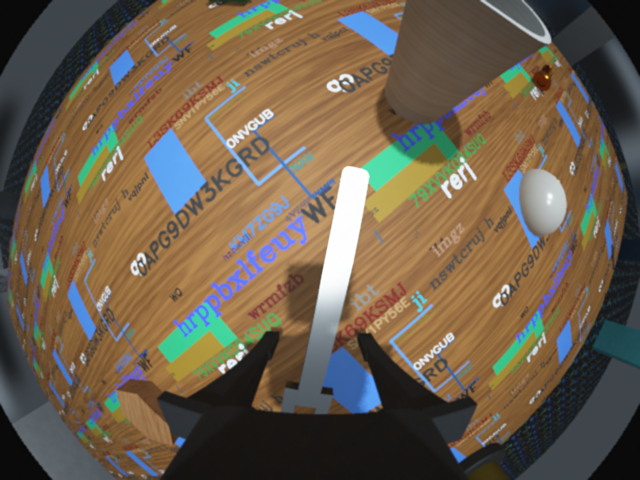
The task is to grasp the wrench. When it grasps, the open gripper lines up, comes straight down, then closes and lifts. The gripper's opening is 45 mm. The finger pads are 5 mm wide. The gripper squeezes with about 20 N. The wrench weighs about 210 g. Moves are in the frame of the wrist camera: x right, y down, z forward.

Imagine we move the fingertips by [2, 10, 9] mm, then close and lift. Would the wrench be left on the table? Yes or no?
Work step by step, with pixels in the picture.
Open fingertips: [285, 343] and [356, 344]
Their height above the table: 4 mm
Way in: clear.
The fingers overlap it by 5 mm from their tips.
Width at the pads: 15 mm
Once gripped, the pads press on it about 10° from head-on.
Weight: about 210 g
Center of mass: [323, 330], 10 mm horizontally from the middle of where it's gripped
The pads can hold that.
Answer: No
